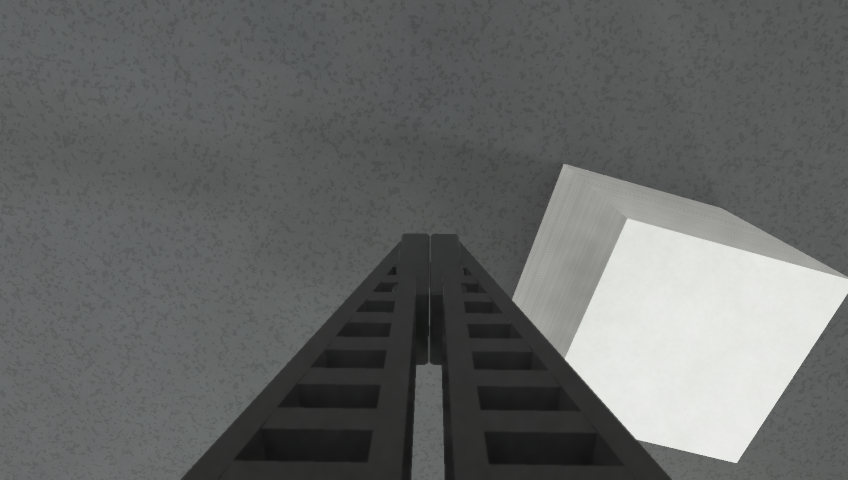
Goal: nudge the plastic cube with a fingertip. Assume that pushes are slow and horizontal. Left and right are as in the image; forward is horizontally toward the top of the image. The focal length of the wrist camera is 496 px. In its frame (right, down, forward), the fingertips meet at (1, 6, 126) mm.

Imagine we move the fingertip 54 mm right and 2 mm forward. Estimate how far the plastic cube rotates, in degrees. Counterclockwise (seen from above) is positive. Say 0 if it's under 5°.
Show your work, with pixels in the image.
The push goes from (429, 263) to (642, 256).
In the image, it goes mostly right.
The center of mass is at (641, 299). Projected to the push's height, it's at (659, 320).
The push's line passes above the center of mass.
Pushing right, above the center of mass, turns it clockwise.
Answer: -23
